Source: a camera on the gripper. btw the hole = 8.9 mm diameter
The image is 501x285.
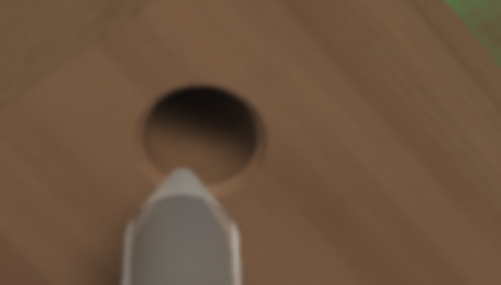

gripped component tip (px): [181, 179]
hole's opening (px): [200, 142]
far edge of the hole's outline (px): [200, 191]
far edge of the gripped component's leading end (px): [181, 190]
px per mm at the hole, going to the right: 13.2
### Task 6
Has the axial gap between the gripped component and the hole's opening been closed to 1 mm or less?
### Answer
yes
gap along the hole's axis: 0.1 mm
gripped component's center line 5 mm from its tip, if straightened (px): [181, 221]
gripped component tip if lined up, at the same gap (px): [200, 143]
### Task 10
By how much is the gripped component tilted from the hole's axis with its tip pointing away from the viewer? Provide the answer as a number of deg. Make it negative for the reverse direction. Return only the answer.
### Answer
0.0
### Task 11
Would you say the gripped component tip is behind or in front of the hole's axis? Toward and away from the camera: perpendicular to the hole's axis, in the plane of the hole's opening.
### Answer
behind
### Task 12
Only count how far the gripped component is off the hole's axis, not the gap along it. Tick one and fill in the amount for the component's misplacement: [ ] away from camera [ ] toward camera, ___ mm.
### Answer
Away from camera, 3.2 mm
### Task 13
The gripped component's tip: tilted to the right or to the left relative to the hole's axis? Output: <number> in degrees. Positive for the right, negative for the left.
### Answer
0.0
